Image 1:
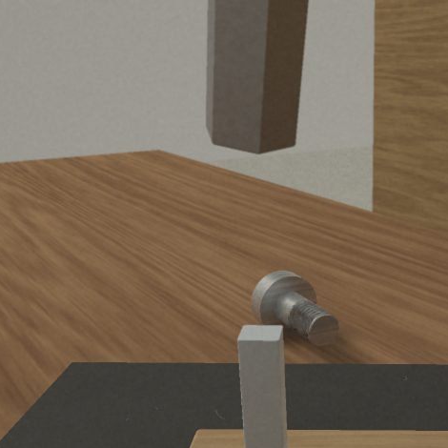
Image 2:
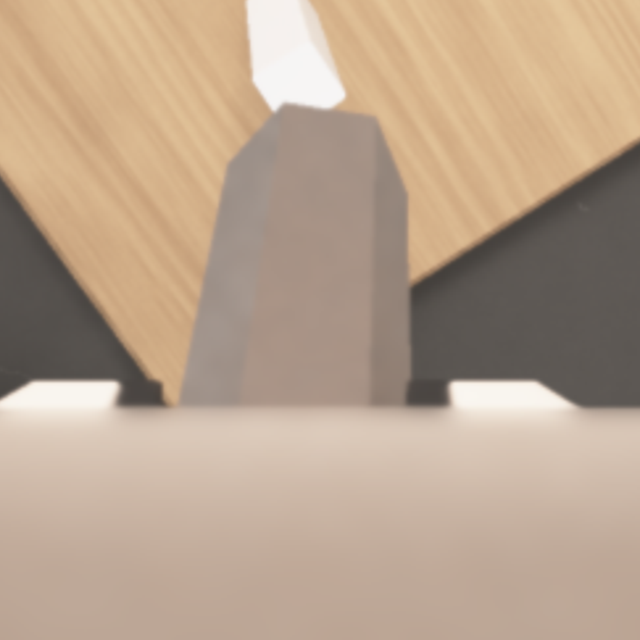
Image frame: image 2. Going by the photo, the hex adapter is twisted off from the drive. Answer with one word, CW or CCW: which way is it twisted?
CW
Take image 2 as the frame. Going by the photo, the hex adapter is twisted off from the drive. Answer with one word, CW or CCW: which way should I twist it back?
CCW
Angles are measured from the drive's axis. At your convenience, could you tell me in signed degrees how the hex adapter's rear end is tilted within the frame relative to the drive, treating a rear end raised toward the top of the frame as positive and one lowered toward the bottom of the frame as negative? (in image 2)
-13°
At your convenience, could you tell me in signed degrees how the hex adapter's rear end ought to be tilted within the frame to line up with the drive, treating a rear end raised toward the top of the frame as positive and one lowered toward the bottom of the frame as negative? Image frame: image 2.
+13°
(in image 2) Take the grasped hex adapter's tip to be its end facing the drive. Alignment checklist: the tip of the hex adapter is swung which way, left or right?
right
